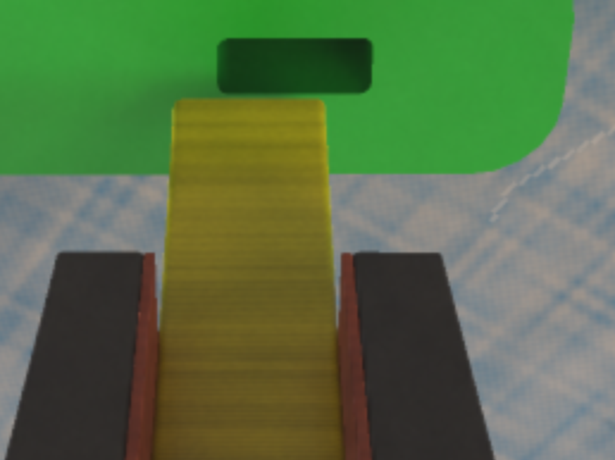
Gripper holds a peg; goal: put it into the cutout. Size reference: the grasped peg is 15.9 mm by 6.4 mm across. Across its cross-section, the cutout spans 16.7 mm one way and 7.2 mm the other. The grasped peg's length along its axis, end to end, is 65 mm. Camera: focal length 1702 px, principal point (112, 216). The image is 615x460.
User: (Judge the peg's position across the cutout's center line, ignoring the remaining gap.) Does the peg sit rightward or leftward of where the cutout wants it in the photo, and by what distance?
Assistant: Leftward, 5.0 mm
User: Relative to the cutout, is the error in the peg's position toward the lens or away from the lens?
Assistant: Away from the lens
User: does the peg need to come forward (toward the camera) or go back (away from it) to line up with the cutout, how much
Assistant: forward, 2.9 mm
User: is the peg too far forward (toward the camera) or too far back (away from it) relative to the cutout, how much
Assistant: too far back, 2.9 mm
